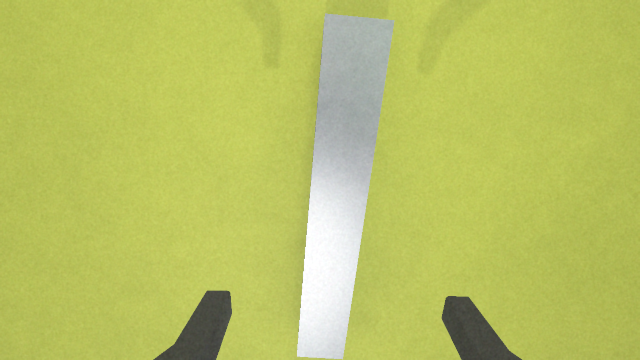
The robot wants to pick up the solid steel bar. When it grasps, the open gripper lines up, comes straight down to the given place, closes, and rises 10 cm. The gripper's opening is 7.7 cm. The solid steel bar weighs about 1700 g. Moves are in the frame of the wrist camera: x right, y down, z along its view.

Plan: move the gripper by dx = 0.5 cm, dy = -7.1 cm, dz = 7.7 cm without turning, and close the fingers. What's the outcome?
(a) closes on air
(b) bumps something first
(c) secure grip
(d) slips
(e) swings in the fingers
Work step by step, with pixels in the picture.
Open fingertips: (275, 136) and (402, 140)
Their height above the table: 1.3 cm
Way in: clear.
The fingers overlap it by 1.4 cm from their tips.
Width at the pads: 3.4 cm
Once gripped, the pads press on it head-on.
Weight: about 1700 g
Center of mass: (334, 212), 4.9 cm horizontally from the middle of where it's gripped
That's more twist than the pads can resist.
Answer: e

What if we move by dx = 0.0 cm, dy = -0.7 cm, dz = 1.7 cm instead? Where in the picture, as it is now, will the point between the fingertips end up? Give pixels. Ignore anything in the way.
(335, 273)

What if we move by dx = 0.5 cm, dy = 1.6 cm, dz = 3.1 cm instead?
(345, 312)

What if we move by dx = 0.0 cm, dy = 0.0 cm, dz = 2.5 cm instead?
(334, 282)

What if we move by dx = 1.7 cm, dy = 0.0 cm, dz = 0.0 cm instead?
(384, 305)
